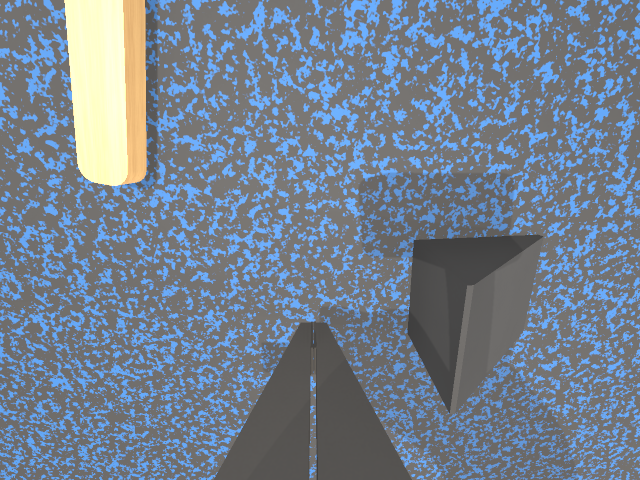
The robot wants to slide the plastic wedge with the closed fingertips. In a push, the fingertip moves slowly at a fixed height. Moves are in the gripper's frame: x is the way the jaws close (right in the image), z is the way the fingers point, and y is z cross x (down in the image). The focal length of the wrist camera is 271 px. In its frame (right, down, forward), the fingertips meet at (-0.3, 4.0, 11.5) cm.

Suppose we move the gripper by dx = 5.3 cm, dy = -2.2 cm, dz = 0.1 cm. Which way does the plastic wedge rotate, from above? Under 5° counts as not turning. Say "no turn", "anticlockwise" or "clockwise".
clockwise

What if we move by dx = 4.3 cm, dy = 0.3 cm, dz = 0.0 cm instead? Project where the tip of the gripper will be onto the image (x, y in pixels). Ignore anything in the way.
(413, 339)

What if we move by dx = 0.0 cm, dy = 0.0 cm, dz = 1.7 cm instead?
(313, 311)

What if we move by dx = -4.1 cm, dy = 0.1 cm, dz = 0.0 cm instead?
(216, 335)
